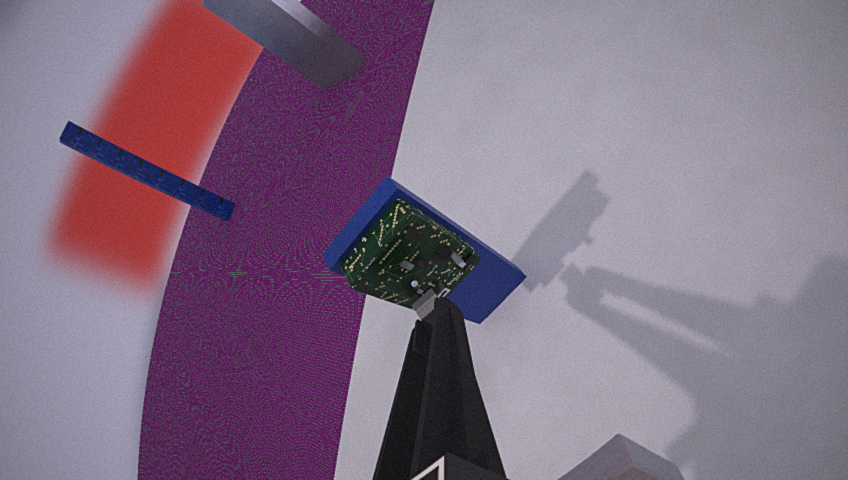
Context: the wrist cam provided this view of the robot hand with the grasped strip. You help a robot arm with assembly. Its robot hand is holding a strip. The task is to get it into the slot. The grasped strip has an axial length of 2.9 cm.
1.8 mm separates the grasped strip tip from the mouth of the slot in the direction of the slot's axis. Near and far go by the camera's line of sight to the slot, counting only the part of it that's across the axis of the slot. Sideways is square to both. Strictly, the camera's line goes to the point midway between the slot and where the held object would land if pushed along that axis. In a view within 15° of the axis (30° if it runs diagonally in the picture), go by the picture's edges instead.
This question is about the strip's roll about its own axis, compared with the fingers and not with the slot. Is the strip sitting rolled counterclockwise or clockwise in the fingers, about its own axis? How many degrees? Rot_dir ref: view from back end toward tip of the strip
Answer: 14 degrees clockwise

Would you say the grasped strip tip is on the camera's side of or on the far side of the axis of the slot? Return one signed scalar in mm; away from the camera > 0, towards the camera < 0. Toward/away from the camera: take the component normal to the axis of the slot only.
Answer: -12.7

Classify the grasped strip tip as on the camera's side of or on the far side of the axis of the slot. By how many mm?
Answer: 12.7 mm to the camera's side

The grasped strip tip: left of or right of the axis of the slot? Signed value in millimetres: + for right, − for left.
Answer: -5.4

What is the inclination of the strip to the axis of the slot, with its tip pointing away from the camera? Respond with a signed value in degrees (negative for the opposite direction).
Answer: 0

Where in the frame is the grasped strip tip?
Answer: (421, 297)

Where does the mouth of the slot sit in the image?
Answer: (437, 300)

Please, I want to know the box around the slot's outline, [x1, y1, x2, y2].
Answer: [427, 290, 446, 309]

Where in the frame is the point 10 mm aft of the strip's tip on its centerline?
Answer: (431, 311)

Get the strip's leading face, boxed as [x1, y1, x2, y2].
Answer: [411, 288, 432, 306]

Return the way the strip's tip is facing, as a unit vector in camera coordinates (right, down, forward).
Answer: [-0.46, -0.59, 0.66]

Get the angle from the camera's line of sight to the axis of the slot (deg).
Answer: 57

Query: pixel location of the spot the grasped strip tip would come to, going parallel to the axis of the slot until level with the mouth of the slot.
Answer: (420, 294)

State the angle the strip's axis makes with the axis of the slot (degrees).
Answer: 0
